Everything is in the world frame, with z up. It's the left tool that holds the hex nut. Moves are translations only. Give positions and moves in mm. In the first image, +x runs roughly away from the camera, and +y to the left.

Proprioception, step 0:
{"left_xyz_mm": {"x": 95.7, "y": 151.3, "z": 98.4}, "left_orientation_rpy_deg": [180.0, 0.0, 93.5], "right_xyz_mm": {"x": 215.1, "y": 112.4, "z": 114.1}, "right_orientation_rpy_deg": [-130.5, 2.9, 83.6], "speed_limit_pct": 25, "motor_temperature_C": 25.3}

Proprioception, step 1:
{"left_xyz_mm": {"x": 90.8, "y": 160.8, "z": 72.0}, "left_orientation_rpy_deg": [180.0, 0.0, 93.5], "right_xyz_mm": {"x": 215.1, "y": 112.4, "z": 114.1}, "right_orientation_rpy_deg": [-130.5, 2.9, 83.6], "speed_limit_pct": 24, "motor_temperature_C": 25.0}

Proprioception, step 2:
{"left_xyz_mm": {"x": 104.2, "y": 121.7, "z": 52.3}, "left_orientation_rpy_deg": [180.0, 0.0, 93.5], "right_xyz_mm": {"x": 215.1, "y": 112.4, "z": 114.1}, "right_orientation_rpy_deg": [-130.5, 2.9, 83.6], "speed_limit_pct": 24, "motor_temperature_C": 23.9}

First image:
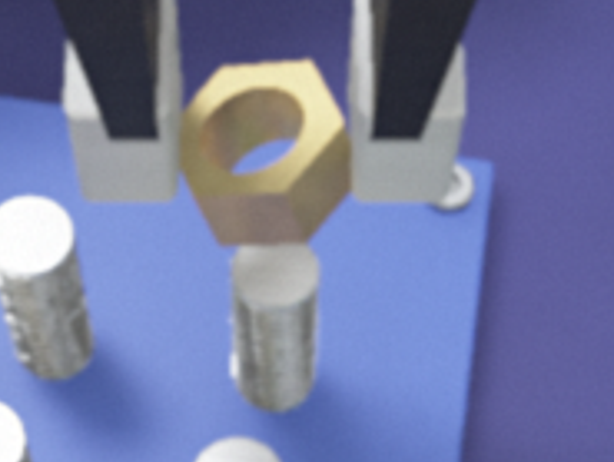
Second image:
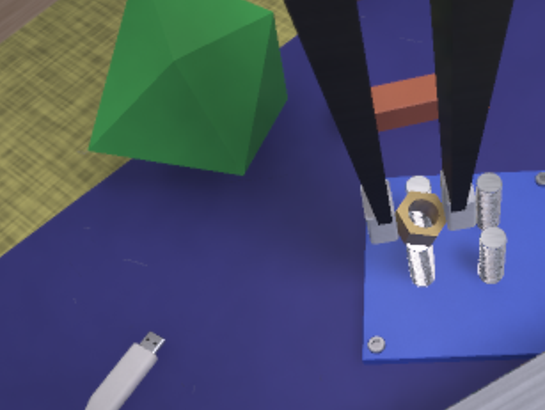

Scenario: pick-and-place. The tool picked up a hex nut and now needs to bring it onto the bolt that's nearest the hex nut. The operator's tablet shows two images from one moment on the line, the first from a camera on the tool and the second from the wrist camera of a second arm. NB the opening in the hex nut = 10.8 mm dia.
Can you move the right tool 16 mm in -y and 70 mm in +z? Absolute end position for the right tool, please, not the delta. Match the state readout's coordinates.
{"x": 215.1, "y": 96.4, "z": 184.1}
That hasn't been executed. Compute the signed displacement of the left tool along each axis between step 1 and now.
{"x": 13.4, "y": -39.1, "z": -19.7}
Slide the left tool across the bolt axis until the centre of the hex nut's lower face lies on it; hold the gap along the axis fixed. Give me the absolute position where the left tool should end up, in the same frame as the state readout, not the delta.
{"x": 101.9, "y": 121.7, "z": 52.3}
